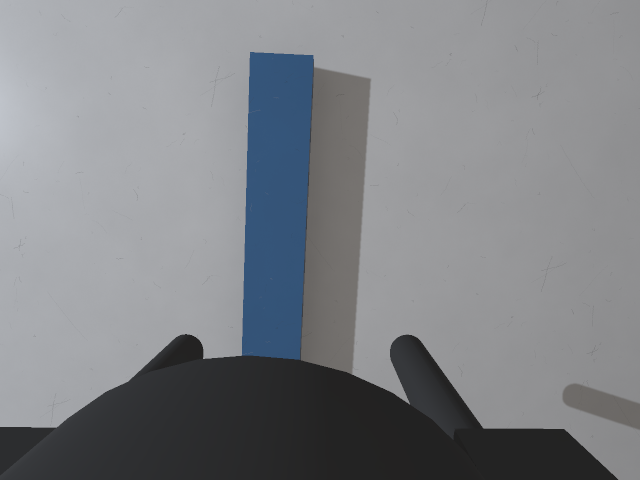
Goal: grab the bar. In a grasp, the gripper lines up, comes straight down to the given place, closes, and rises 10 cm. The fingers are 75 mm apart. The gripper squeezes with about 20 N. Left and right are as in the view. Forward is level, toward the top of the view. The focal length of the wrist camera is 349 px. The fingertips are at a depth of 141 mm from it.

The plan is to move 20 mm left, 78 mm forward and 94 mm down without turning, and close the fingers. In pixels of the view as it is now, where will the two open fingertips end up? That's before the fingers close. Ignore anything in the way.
(217, 175) and (333, 175)

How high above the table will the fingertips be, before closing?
12 mm

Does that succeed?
Yes.

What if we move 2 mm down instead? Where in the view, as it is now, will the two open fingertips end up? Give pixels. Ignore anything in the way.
(205, 350) and (388, 350)

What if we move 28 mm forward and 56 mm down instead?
(236, 260) and (371, 260)

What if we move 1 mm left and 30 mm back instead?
(203, 421) and (385, 422)

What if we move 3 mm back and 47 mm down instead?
(232, 320) and (372, 321)
